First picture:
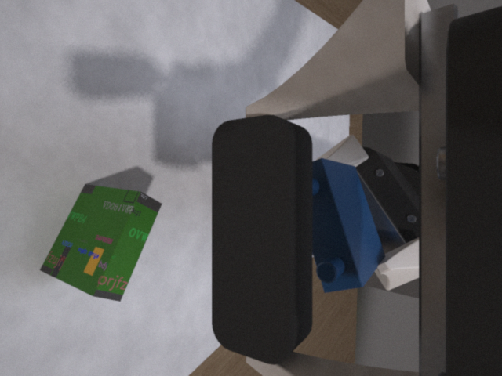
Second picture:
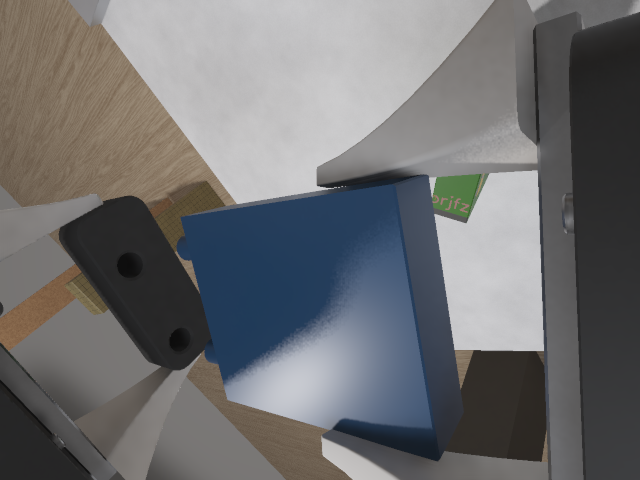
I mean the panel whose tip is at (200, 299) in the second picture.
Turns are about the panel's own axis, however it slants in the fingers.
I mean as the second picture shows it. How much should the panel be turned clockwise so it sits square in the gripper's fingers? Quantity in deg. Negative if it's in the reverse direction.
15
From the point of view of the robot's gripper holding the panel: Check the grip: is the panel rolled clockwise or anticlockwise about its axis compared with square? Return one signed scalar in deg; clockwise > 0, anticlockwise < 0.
-15
